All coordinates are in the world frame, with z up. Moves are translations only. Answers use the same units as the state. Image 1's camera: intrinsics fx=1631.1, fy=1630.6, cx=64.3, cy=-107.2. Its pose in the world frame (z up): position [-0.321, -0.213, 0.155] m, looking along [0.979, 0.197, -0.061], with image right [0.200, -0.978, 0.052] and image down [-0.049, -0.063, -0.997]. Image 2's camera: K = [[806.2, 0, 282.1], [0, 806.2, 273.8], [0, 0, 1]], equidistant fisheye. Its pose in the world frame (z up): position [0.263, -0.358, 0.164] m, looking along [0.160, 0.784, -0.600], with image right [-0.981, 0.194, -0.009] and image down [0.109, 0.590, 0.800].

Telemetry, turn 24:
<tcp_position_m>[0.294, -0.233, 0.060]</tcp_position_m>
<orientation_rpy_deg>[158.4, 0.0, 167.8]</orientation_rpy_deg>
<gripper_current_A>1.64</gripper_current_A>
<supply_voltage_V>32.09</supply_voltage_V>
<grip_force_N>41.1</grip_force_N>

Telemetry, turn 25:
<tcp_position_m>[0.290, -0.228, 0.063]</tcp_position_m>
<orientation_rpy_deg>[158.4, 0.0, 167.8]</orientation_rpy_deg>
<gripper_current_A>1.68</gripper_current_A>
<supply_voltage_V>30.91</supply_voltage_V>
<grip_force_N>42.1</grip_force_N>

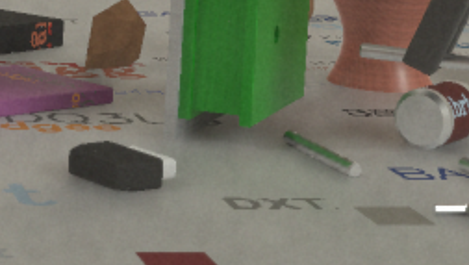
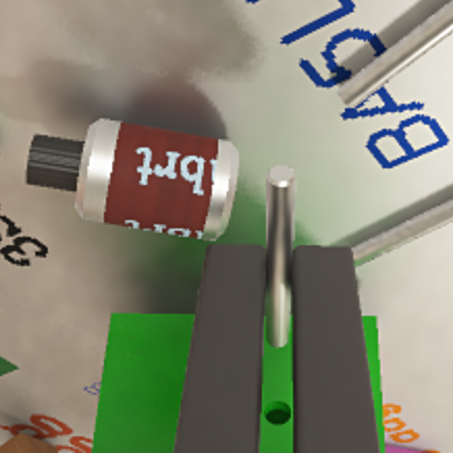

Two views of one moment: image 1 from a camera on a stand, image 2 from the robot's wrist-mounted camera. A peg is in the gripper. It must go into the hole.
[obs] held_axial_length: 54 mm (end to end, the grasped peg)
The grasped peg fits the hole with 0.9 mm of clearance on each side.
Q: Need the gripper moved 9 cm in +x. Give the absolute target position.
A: [0.380, -0.228, 0.063]
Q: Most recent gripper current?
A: 1.68 A
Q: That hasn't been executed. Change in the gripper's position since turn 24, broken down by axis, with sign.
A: [-0.004, 0.005, 0.003]
